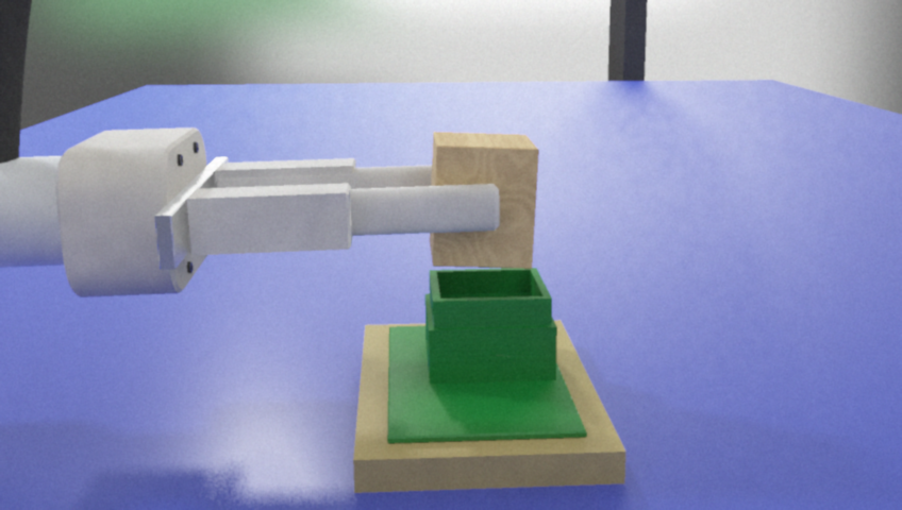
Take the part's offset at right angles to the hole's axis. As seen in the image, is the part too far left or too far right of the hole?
Too far left

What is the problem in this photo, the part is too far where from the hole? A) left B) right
A

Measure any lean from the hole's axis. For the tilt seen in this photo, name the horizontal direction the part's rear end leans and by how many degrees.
Right, 3°
